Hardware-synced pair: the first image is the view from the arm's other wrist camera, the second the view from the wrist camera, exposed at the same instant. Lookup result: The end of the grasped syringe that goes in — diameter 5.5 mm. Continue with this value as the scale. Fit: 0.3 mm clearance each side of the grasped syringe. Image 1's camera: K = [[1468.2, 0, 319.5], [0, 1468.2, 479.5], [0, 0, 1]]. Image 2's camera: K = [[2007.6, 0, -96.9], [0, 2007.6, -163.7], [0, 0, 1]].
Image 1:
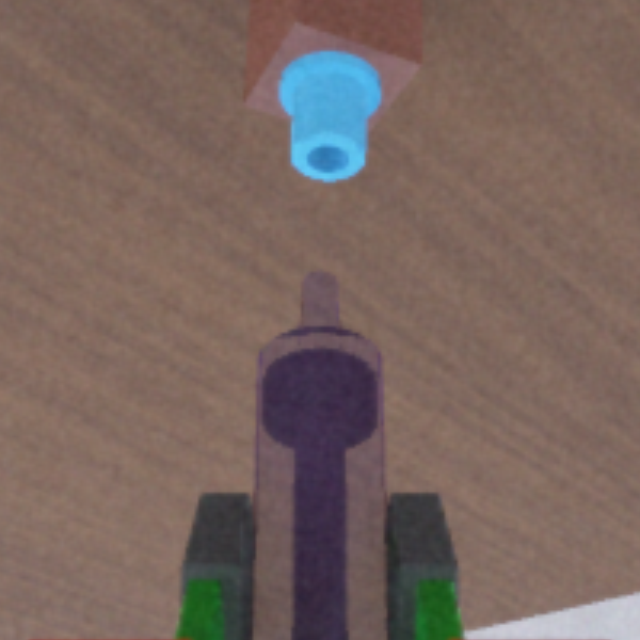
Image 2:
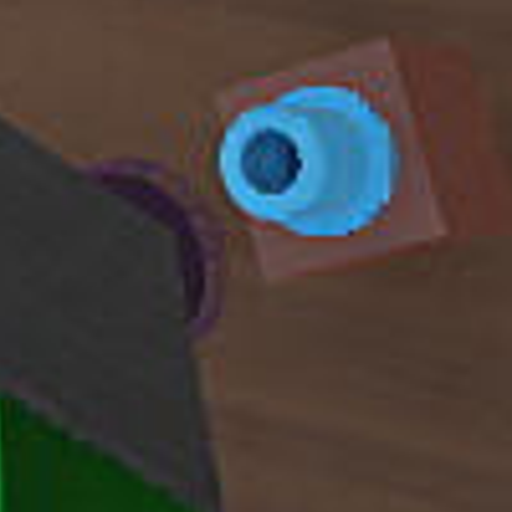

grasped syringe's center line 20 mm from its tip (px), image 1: [320, 407]
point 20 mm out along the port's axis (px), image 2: [173, 163]

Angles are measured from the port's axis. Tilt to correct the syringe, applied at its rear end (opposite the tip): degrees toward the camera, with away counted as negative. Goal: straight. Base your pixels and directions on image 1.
-7.0°
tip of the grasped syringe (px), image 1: [320, 281]
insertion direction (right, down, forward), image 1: [0.03, -0.91, 0.42]
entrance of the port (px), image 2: [270, 161]
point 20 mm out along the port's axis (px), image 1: [323, 278]
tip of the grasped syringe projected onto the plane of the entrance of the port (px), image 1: [325, 125]
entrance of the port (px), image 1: [327, 159]

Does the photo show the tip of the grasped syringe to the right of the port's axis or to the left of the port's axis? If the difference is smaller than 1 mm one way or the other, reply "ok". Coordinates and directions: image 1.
ok

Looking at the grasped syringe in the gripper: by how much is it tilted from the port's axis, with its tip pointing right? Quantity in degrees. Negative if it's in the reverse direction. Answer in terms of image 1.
-1.7

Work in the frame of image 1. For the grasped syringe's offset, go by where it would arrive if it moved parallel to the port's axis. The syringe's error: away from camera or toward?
Toward the camera.

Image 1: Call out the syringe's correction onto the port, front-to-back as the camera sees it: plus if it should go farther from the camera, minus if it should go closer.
+7.7 mm
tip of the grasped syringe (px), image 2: [200, 234]
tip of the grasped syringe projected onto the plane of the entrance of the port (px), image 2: [323, 224]
